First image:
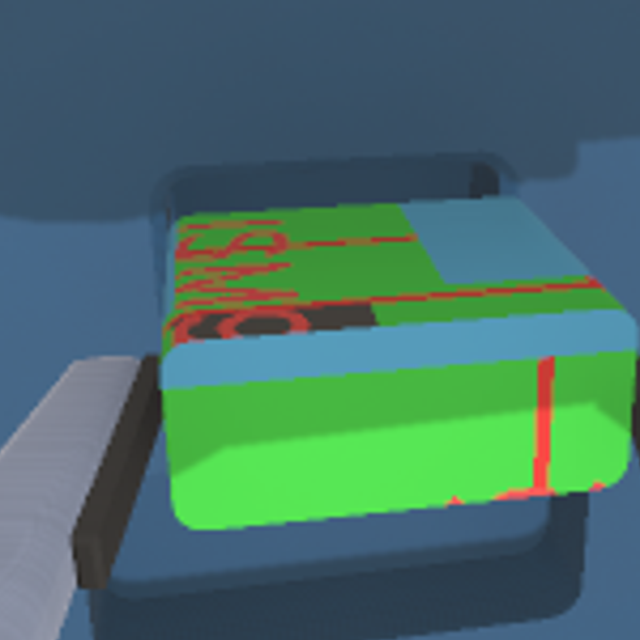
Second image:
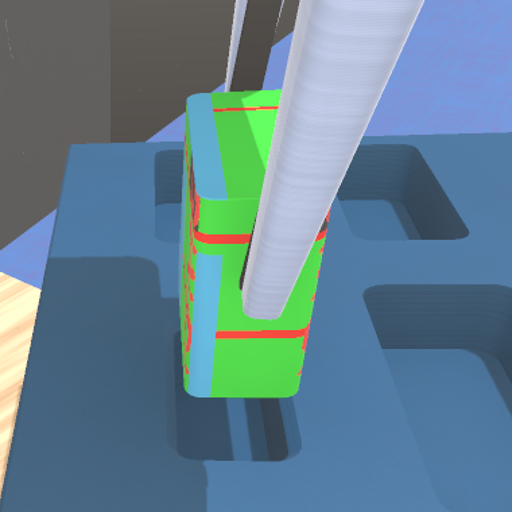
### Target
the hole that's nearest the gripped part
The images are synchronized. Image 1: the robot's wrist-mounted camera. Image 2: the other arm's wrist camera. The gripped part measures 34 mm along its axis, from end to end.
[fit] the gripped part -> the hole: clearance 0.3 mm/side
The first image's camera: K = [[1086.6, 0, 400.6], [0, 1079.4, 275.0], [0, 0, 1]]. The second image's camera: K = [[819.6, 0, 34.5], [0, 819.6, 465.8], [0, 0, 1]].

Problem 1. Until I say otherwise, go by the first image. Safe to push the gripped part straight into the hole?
Yes. It's lined up and straight, so push it straight in.
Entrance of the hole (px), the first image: [340, 246]
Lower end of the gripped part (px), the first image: [354, 280]
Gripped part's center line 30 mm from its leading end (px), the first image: [399, 398]
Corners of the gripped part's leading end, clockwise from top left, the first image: [166, 216], [530, 194], [524, 338], [179, 366]
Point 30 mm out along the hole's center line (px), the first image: [382, 345]
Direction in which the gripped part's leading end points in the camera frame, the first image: [-0.18, -0.36, 0.92]
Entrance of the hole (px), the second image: [226, 380]
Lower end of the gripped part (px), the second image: [232, 327]
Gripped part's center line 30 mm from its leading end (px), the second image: [249, 166]
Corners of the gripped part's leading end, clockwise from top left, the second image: [177, 270], [271, 268], [300, 398], [184, 398]
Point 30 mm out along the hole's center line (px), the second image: [242, 235]
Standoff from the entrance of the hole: 12 mm
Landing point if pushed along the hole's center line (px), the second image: [226, 380]
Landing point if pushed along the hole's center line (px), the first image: [340, 246]
